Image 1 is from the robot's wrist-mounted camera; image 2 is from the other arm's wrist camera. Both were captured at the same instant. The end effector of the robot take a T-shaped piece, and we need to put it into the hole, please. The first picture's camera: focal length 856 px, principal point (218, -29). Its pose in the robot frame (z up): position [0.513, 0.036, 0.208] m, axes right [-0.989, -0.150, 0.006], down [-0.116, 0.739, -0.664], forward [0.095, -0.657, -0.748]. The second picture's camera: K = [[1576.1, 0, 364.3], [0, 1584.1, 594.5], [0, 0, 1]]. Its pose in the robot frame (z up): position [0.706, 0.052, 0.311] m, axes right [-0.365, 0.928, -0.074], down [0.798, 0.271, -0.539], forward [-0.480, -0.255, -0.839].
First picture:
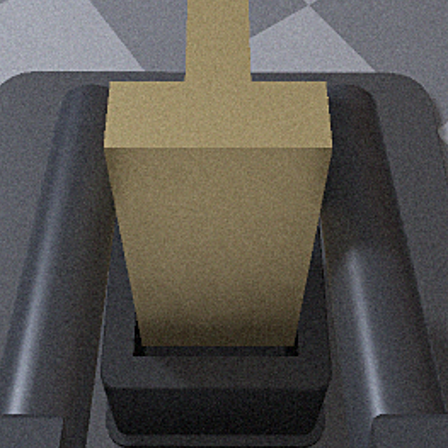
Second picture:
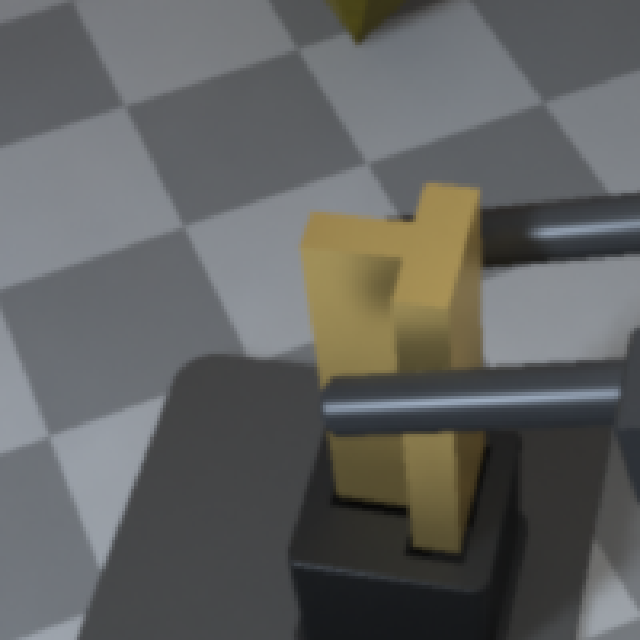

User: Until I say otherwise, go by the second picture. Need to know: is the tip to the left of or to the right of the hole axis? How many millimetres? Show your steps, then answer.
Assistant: Tip at (406, 488), hole at (406, 494)
Gap along the axis ≈ 1.6 mm
Pushed straight in, it lands at (407, 492)
Its miss has a component of 1.0 px right
Scale that way ≈ 4.66 px/mm
Offset = 1.0 / 4.66 = 0.2 mm
=> 0.2 mm right

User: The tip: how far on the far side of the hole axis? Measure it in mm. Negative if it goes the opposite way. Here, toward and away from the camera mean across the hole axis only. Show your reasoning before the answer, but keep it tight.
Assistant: The second picture: tip at (406, 488), hole at (406, 494)
The first picture: tip at (218, 272), hole at (216, 274)
Let g be the gap along the axis, d the offset away from the second picture's camera, and s the offset to the right in the second picture
s ≈ 0.2 mm
In the second picture it looks 1.2 mm out along the axis: 0.59 g + 0.81 d = 1.2
In the first picture it looks 0.3 mm across the axis (right is positive): 0.96 d + 0.29 s = 0.3
Solving: g = 1.7 mm, d = 0.3 mm
=> 0.3

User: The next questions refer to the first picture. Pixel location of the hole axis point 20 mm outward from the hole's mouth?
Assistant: (216, 231)

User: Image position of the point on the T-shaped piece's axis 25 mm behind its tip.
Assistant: (218, 216)

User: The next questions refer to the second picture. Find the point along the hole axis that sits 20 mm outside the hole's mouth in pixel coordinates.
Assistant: (401, 435)

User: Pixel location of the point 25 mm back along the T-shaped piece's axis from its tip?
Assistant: (400, 414)

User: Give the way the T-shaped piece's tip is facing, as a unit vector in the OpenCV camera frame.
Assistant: [0.08, 0.53, 0.84]

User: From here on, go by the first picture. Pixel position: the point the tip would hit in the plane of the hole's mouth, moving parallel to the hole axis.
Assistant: (217, 275)

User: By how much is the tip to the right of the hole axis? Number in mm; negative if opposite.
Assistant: 0.3
